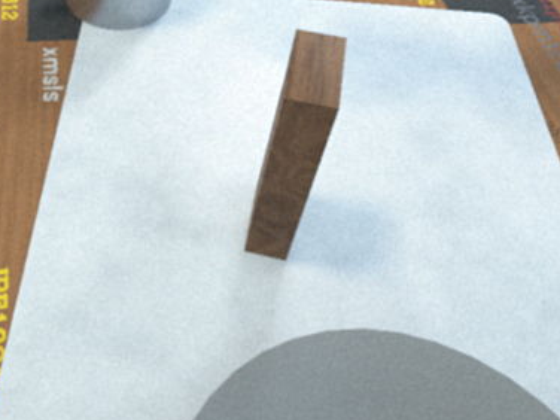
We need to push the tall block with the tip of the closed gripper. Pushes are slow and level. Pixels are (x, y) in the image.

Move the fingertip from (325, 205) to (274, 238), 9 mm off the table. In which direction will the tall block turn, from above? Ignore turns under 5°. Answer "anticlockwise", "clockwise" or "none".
clockwise

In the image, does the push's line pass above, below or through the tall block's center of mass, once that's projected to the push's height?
Below it

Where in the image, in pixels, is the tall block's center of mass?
(290, 154)

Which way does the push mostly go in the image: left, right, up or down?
left
